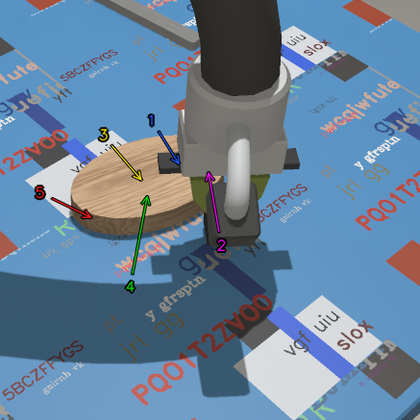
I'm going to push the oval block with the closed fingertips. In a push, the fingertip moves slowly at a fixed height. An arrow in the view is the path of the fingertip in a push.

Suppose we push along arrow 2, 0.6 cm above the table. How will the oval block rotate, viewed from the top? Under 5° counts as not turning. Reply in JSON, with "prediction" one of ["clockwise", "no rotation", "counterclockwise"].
{"prediction": "counterclockwise"}

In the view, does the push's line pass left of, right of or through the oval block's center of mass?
Right of it

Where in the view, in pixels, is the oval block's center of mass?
[149, 183]

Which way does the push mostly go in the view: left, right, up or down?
up
